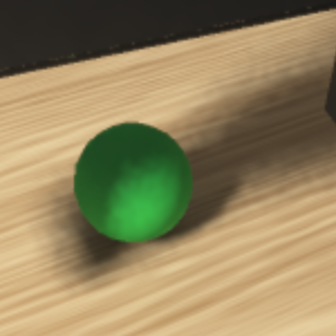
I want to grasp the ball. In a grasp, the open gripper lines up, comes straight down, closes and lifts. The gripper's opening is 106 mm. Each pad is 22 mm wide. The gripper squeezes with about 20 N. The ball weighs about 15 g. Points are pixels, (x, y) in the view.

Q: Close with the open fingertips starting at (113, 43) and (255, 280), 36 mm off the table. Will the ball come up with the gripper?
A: No.
